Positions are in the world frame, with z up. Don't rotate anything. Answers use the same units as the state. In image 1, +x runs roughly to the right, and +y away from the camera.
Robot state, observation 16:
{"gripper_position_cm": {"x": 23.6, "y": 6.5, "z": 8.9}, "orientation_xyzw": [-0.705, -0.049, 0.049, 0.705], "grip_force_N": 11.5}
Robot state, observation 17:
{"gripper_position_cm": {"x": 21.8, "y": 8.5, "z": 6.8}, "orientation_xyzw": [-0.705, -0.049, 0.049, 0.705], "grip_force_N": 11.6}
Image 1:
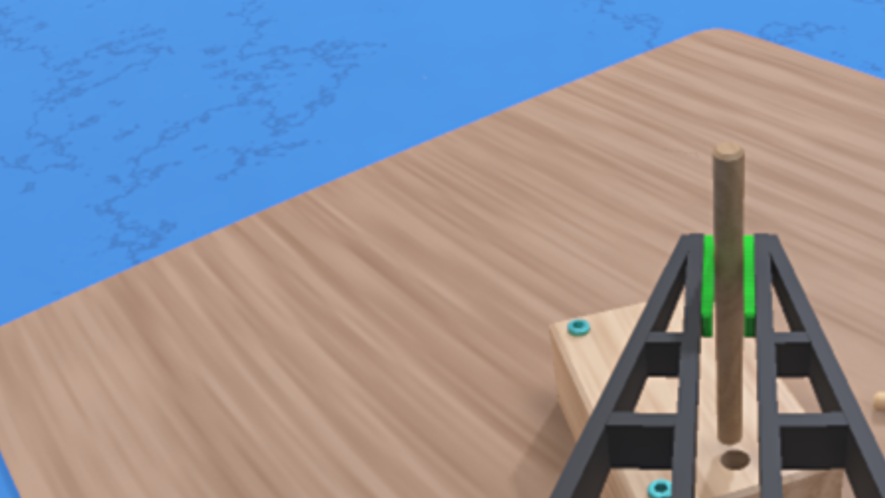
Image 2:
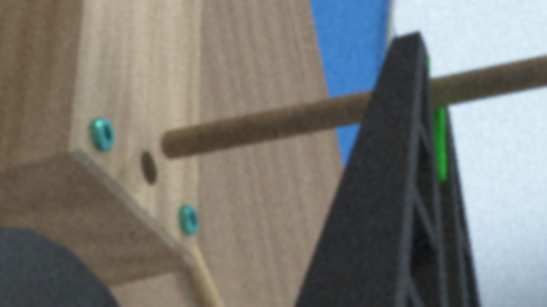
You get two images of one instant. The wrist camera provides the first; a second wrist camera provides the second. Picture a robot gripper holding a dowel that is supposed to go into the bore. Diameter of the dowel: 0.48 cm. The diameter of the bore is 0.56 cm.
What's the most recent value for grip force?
11.6 N

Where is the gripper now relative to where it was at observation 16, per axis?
{"x": -1.8, "y": 2.0, "z": -2.1}

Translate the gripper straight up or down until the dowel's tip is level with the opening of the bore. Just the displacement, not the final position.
{"x": 0.0, "y": 0.0, "z": -0.3}

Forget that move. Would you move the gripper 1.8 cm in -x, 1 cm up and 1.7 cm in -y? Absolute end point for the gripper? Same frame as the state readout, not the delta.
{"x": 20.0, "y": 6.8, "z": 7.8}
